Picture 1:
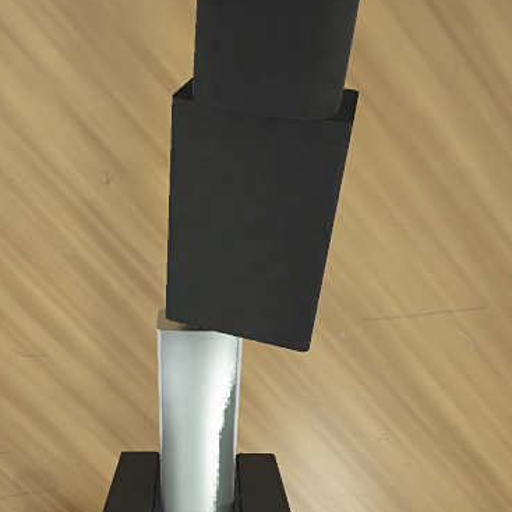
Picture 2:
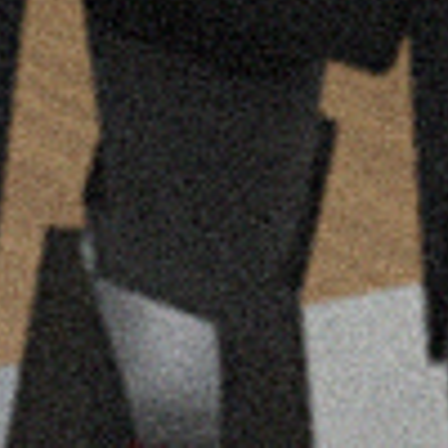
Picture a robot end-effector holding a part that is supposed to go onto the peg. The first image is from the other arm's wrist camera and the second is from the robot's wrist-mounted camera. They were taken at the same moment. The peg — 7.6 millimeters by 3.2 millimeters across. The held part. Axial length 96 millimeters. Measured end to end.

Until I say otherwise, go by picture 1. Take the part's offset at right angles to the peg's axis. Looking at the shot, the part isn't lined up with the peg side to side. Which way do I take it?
Left

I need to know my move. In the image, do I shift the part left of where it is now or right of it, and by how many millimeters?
Left of it, 3.8 mm
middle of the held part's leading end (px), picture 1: (243, 310)
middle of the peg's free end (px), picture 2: (147, 230)
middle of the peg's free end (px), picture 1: (200, 320)
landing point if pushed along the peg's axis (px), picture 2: (210, 246)

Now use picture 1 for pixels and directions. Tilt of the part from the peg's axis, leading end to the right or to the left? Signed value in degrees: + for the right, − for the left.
-2

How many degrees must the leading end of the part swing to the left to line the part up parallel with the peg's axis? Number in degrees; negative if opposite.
-2
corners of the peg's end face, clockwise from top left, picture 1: (158, 308), (241, 310), (243, 332), (156, 330)
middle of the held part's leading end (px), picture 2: (209, 239)

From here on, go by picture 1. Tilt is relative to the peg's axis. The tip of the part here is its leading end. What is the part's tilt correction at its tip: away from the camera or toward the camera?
The tip needs 2° toward the camera.

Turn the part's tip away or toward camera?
toward
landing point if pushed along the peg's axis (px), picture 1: (243, 325)

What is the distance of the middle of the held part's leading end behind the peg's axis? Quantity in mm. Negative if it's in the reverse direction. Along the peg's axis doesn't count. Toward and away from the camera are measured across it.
-0.5

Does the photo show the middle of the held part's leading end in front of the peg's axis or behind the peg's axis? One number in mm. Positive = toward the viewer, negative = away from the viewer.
0.5

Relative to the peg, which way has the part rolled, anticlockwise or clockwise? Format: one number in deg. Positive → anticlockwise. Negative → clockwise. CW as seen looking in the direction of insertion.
-16

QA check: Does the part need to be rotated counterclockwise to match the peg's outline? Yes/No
Yes
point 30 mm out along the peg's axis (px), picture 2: (114, 70)
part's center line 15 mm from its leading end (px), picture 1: (262, 151)
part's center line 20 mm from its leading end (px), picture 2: (211, 158)
